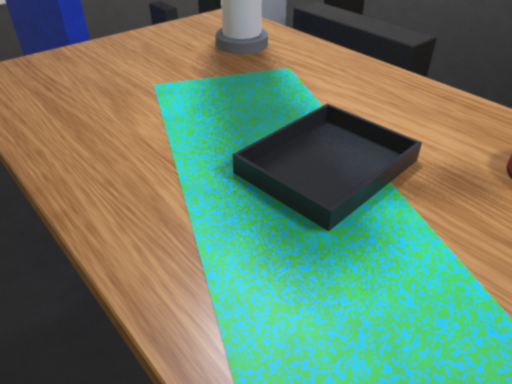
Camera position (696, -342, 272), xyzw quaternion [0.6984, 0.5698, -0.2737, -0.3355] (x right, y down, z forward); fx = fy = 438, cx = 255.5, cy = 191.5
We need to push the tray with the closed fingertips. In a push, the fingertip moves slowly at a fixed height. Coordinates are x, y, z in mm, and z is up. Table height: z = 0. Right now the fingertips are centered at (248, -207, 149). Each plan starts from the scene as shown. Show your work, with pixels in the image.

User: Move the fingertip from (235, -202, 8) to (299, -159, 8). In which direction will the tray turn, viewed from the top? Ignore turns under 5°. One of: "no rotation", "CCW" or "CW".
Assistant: Center of mass: (327, 161)
Path: (292, 116) to (343, 139)
Looking along the push, its line passes 46 mm left of the center of mass.
Pushing on the left turns it clockwise.
Answer: CW

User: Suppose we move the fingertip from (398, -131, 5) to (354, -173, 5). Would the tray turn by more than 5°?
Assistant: Center of mass: (327, 161)
Path: (405, 191) to (349, 170)
Looking along the push, its line passes 1 mm right of the center of mass.
That leaves almost no lever to turn it.
Answer: No.

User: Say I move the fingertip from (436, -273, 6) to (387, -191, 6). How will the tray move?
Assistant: Center of mass: (327, 161)
Path: (274, 238) to (344, 192)
Looking along the push, its line passes 44 mm right of the center of mass.
Pushing on the right turns it counterclockwise.
Answer: It slides, and turns counterclockwise by about 15° (seen from above).
